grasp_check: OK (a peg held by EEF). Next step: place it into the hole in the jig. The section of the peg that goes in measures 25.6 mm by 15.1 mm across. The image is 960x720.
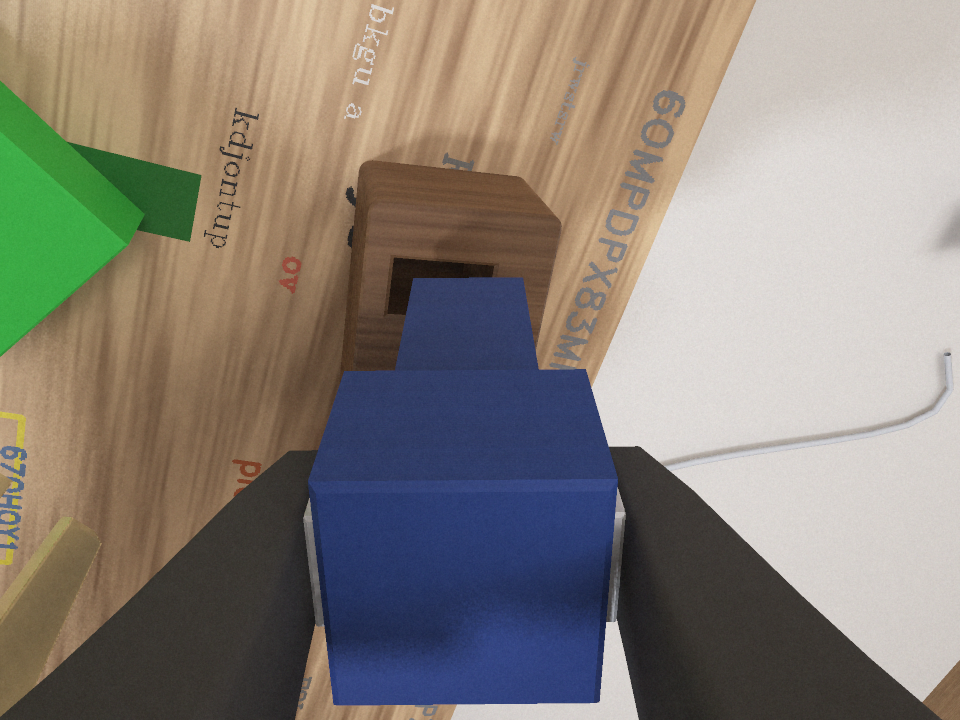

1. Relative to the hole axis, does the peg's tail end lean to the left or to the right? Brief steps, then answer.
Tip at (468, 306)
50 mm back along its center line: (467, 408)
If it were straight, that would be at (517, 418)
The difference has a component of 42.8 px to the left
At about 5.48 px/mm, that's 42.8 / 5.48 = 7.8 mm
Its tail end leans asin(7.8 / 50) = 9° that way, so its tip points to the right
Final answer: Left

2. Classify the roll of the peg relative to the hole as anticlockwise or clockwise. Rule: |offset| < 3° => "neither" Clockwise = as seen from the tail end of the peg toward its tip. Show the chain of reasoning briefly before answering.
Across its tip, its midline runs from (417, 307) to (519, 306)
Matched to the hole, that would run from (417, 299) to (518, 314)
So it's rolled about 9° anticlockwise
Final answer: Anticlockwise

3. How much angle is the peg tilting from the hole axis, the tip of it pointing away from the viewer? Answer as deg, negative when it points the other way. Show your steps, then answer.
Tip at (468, 306)
50 mm back along its center line: (467, 408)
If it were straight, that would be at (517, 418)
The difference has a component of 25.8 px toward the viewer
At about 4.54 px/mm, that's 25.8 / 4.54 = 5.7 mm
Its tail end leans asin(5.7 / 50) = 7° that way, so its tip points away from the viewer
Final answer: 7

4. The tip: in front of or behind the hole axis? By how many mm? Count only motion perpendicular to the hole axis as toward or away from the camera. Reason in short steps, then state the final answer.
Tip at (468, 306), hole at (441, 291)
Gap along the axis ≈ 16.0 mm
Pushed straight in, it lands at (457, 281)
Its miss has a component of 3.3 px toward the viewer
Scale that way ≈ 3.58 px/mm
Offset = 3.3 / 3.58 = 0.9 mm
Final answer: 0.9 mm in front
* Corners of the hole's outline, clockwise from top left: (394, 258), (495, 267), (485, 321), (387, 315)
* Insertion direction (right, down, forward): [-0.19, -0.47, 0.86]
